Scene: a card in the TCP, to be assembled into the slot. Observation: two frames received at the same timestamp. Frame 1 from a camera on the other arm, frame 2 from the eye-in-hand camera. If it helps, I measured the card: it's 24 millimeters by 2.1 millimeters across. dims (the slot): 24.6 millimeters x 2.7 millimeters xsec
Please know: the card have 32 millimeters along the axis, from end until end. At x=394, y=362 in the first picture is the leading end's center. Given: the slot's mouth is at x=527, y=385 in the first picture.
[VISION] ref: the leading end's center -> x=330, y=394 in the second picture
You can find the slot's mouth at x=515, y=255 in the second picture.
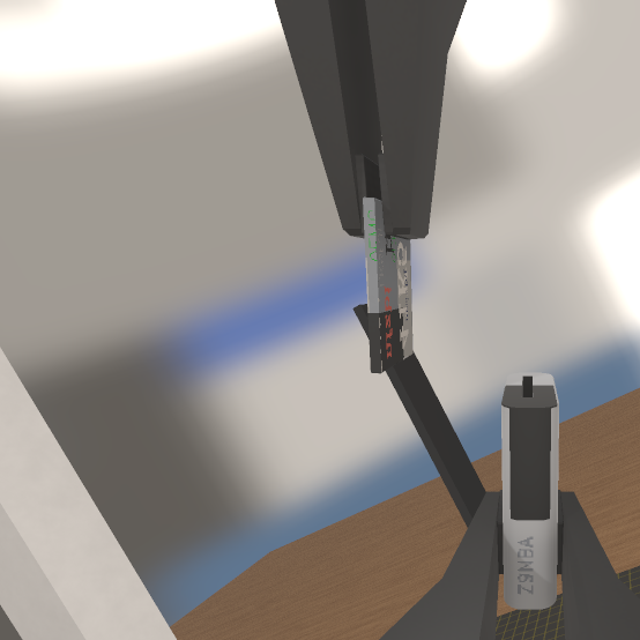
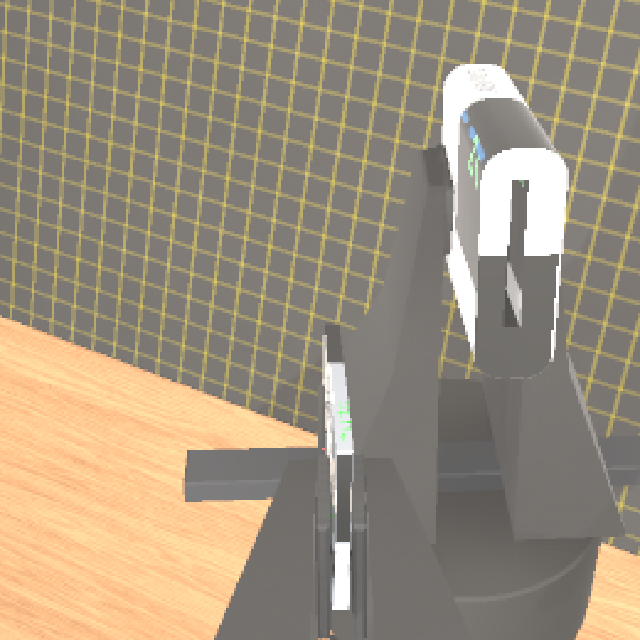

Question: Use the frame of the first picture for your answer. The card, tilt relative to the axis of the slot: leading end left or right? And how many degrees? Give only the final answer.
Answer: 2° left

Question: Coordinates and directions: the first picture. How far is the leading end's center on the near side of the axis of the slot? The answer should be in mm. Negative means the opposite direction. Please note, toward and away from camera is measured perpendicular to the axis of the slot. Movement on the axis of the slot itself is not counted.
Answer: 14

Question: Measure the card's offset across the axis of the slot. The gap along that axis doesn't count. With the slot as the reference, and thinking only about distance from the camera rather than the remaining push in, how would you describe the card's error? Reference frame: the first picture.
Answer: Closer to the camera than the target

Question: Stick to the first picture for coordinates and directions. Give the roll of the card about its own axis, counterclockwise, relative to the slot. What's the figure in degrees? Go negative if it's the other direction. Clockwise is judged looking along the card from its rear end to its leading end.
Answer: -2

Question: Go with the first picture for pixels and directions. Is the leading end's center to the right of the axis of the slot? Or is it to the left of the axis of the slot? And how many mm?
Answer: 31 mm left

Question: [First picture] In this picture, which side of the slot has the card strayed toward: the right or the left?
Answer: It has strayed toward the left.
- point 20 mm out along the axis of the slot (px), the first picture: x=527, y=305
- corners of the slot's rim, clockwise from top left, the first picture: x=522, y=375, x=532, y=375, x=532, y=397, x=521, y=397
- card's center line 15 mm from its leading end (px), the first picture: x=391, y=291
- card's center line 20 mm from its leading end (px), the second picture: x=337, y=475
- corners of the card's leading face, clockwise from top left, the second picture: x=324, y=323, x=338, y=322, x=335, y=461, x=321, y=462
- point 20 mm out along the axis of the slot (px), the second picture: x=542, y=317
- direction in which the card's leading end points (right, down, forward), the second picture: [-0.10, -0.39, 0.92]
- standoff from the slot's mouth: 9 mm
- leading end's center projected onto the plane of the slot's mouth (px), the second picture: x=329, y=363
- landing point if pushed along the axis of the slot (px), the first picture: x=396, y=403

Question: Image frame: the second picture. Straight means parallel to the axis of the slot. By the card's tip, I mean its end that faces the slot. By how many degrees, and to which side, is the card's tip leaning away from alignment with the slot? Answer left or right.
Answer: 2 degrees, left

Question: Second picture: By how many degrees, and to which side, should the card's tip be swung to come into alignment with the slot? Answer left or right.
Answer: 2 degrees, right
